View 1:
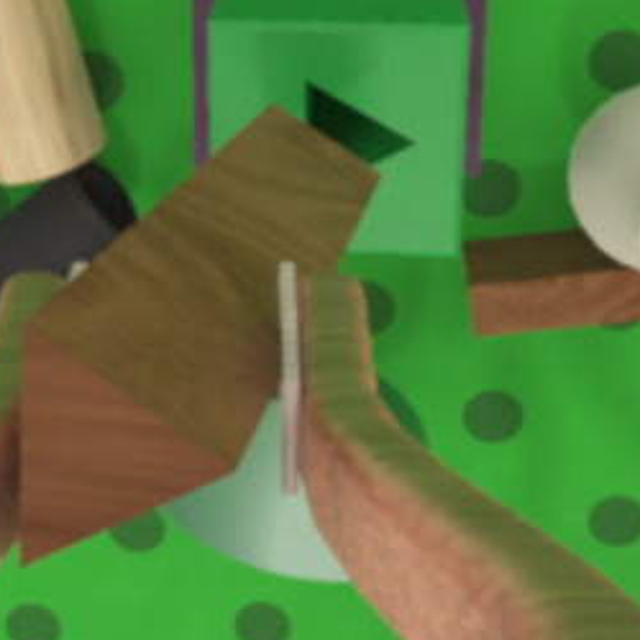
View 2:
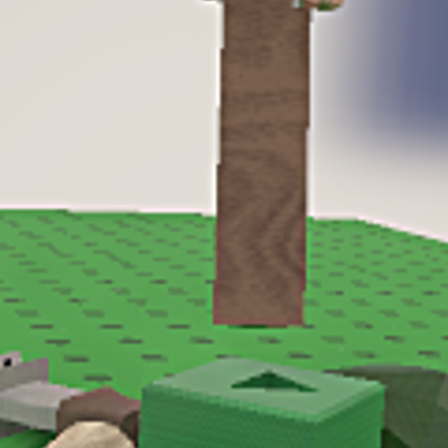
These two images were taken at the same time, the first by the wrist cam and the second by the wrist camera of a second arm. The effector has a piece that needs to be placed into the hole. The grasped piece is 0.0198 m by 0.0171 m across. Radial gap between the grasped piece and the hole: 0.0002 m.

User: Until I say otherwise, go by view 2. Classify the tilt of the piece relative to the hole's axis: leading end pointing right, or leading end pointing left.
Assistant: right
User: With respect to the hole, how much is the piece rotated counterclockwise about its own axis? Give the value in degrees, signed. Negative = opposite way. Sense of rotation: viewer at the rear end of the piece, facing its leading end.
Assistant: 0
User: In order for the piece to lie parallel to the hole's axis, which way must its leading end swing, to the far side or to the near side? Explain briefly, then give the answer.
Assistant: If it were straight, the piece would be seen about 79° from end-on
It's seen about 93° from end-on
Its rear end leans 93 - 79 = 14° to the far side, so its leading end points to the near side
So: far side
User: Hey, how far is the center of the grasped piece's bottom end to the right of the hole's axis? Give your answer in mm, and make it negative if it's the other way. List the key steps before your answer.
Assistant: Leading end at [256, 326], hole at [272, 383]
Gap along the axis ≈ 11.9 mm
Pushed straight in, it lands at [252, 379]
Its miss has a component of 20.5 px left
Scale that way ≈ 4.54 px/mm
Offset = 20.5 / 4.54 = 4.5 mm
So: -4.5
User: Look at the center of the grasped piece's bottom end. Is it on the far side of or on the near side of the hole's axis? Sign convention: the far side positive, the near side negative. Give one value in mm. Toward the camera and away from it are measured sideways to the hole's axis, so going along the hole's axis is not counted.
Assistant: +2.4
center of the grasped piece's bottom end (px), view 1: [307, 169]
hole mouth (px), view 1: [341, 141]
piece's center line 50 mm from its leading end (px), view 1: [237, 261]
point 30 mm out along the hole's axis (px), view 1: [341, 224]
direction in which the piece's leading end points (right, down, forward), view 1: [0.20, -0.07, 0.98]
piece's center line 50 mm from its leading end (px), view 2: [262, 103]
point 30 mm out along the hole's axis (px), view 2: [283, 247]
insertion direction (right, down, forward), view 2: [-0.07, 0.98, 0.17]
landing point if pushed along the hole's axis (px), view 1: [309, 139]
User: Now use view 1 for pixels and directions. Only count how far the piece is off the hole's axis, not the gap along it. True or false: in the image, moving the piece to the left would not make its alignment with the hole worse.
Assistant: False
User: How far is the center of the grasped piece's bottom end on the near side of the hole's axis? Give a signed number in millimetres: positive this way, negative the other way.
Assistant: +0.2
